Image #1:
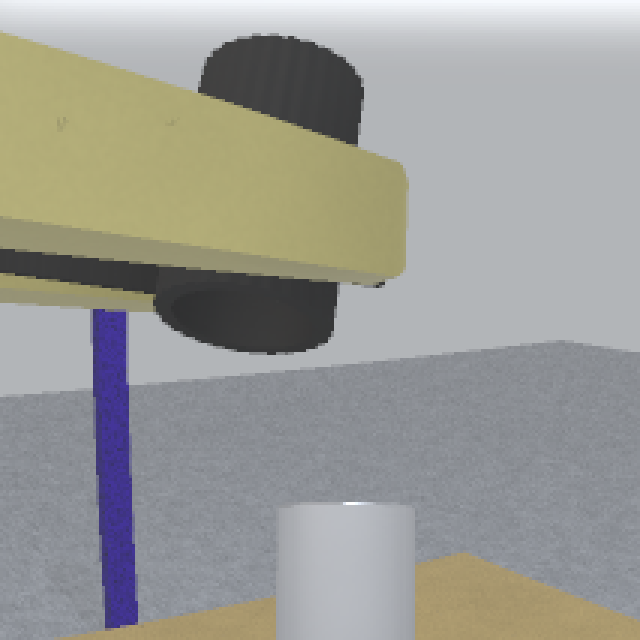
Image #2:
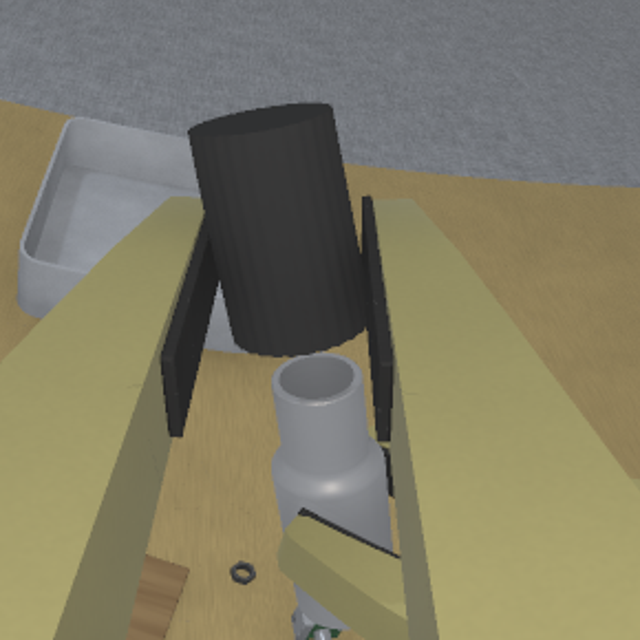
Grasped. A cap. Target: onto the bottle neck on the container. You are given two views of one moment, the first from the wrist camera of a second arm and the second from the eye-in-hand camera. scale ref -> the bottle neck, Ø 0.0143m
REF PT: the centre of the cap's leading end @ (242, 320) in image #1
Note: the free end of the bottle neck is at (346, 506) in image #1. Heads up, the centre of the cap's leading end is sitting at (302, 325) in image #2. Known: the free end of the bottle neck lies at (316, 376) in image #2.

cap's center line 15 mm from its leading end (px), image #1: (263, 194)
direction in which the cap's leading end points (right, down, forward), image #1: [-0.10, 0.88, -0.46]
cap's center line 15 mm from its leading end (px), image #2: (281, 225)
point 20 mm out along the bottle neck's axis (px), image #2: (303, 273)
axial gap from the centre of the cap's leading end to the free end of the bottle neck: 18.7 mm
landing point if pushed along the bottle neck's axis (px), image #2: (315, 425)
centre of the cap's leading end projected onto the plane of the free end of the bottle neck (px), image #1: (237, 500)

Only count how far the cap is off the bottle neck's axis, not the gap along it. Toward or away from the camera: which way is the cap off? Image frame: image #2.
Toward the camera

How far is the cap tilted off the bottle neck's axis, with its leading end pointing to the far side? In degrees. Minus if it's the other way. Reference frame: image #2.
-10

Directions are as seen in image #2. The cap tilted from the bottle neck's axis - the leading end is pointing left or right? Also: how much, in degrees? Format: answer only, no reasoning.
5° right

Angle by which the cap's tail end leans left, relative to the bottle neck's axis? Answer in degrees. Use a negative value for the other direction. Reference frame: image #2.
+5
